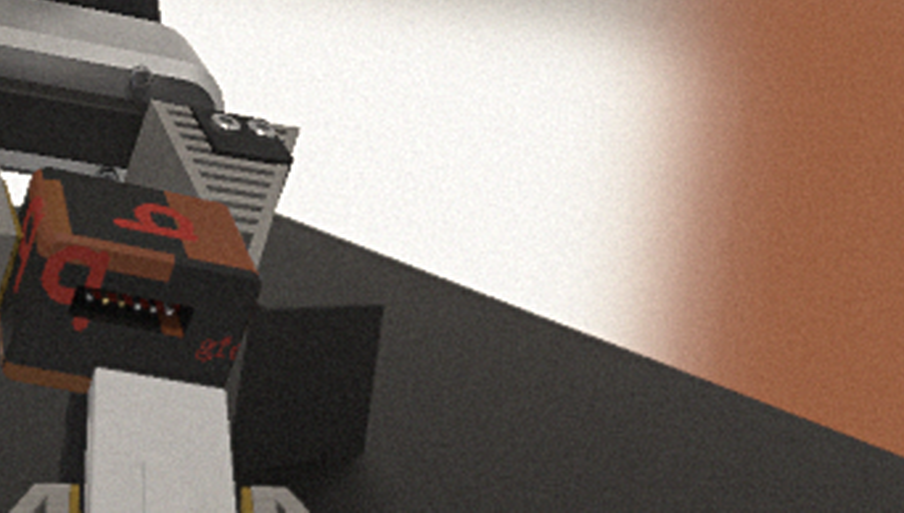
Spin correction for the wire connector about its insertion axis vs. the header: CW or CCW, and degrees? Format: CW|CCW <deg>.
CW 6
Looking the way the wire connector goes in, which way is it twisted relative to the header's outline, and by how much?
Counterclockwise, 6°
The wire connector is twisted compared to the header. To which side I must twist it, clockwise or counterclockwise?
Clockwise
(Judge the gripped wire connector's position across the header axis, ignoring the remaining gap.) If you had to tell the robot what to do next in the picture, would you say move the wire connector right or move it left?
I'd say move it left.
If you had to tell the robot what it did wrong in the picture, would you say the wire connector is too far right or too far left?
I'd say it's too far right.
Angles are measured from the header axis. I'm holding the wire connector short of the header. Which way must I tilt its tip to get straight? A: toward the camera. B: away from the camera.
B
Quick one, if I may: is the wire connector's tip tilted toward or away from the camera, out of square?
Toward
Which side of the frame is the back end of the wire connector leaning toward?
Left
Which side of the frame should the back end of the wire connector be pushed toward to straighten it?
Right
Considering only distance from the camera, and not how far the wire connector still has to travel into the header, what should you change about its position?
Move it closer to the camera
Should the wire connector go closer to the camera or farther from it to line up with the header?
Closer
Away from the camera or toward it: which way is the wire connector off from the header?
away
